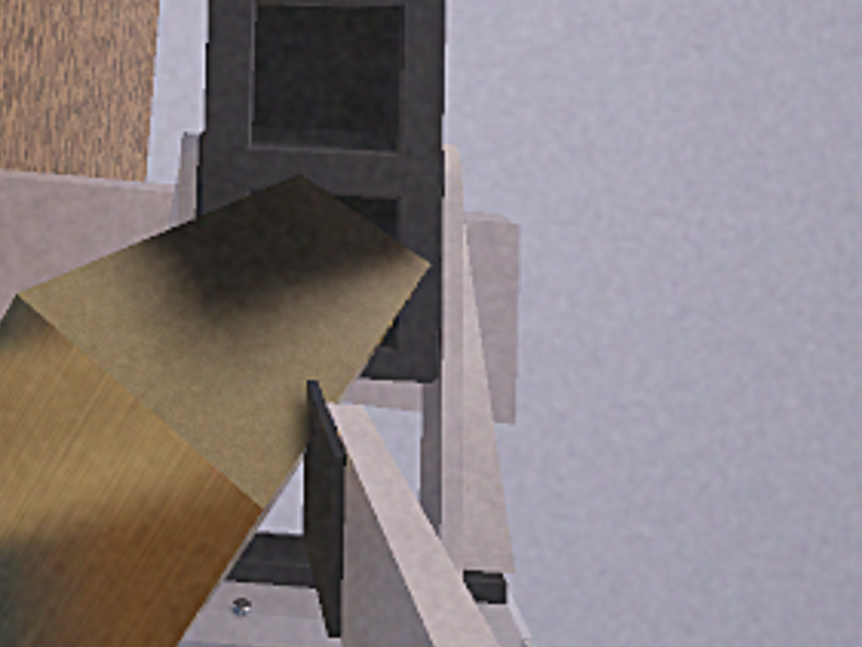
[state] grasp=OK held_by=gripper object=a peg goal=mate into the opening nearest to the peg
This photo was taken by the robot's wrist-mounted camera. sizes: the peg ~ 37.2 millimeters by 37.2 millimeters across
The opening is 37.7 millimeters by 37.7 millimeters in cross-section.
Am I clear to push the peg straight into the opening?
No. Swing the peg's tail end 17° to the right and 8° away from the viewer, pivoting on its tip. Twist it 29° anticlockwise, as seen from its tail end. Then guide it straight in.

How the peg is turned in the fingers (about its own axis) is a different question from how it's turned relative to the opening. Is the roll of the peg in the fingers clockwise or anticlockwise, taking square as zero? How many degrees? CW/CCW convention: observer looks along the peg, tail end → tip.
30° clockwise
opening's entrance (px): (321, 269)
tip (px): (324, 279)
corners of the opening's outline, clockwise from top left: (250, 192), (397, 199), (393, 348), (245, 339)
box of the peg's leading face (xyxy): [227, 173, 430, 390]
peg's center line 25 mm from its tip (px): (298, 303)

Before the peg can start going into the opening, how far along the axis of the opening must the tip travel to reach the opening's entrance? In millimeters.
Unclear at this size: roughly 1 to 28 mm. A closer look would settle it.
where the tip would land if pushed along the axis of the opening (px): (321, 269)
